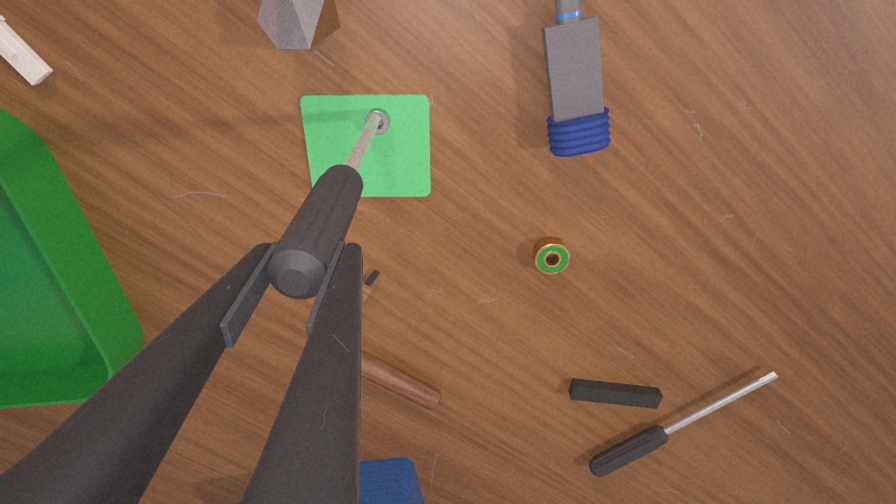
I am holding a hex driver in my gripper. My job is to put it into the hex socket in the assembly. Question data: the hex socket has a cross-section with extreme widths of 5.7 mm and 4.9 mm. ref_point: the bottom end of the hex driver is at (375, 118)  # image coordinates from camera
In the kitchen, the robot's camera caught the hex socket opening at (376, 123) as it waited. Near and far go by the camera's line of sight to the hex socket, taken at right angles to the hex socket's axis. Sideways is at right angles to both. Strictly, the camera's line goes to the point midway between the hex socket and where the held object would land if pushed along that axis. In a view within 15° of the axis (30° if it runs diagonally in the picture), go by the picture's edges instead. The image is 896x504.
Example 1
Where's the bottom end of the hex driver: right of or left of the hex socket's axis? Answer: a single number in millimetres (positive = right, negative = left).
-1
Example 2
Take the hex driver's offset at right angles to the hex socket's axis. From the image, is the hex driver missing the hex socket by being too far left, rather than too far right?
Yes
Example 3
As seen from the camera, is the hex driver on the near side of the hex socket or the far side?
near
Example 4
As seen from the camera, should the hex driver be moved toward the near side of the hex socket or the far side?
far
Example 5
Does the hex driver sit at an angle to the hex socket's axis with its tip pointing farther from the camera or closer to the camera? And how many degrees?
0.0°
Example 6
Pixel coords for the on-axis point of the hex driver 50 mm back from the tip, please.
(358, 152)
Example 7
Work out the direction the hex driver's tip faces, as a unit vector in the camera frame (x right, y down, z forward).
[0.00, -0.49, 0.87]
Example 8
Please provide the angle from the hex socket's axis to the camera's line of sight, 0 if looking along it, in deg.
16.8°
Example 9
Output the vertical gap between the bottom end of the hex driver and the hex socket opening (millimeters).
3 mm
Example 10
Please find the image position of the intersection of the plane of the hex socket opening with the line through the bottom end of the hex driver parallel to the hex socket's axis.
(376, 116)
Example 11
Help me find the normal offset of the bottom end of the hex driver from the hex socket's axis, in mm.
3 mm
